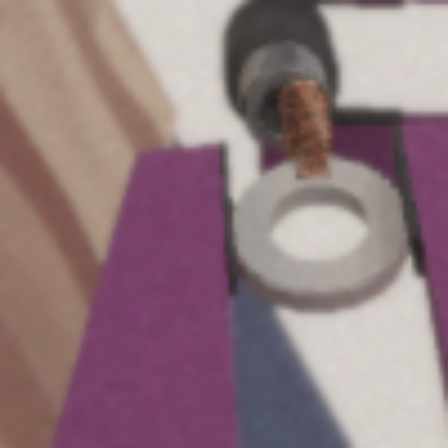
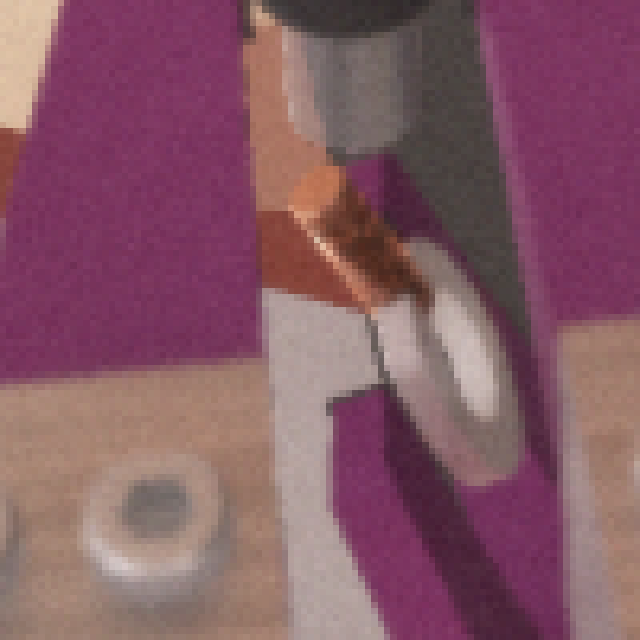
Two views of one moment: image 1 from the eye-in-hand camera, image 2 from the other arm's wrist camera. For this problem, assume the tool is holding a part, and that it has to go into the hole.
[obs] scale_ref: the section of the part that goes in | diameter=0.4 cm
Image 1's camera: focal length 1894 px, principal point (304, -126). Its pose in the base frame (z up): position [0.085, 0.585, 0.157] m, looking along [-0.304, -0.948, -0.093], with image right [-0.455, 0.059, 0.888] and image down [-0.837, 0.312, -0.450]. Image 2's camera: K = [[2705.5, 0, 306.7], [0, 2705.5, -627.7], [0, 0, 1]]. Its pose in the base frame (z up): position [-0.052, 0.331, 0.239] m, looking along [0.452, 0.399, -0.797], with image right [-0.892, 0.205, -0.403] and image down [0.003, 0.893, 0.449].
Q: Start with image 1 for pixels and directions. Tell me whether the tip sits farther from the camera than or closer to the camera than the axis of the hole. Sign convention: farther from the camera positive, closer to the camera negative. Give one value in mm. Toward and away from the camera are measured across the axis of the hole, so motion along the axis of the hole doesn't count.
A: -2
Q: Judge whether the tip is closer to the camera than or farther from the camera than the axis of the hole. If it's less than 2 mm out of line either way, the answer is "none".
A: Closer
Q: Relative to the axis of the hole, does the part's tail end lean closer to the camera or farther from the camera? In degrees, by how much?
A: Farther, 27.4°
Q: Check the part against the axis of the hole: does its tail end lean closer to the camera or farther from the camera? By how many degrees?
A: Farther, 27.4°
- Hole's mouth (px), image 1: (286, 110)
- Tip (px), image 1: (302, 95)
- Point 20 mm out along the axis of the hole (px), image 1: (297, 187)
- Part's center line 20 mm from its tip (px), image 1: (324, 277)
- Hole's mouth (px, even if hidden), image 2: (356, 110)
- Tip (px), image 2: (316, 189)
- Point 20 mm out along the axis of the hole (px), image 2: (375, 370)
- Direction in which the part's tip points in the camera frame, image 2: [-0.52, -0.79, -0.34]
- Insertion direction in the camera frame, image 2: [-0.06, -0.91, -0.41]
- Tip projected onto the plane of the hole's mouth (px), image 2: (311, 128)
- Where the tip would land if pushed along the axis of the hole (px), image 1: (300, 81)
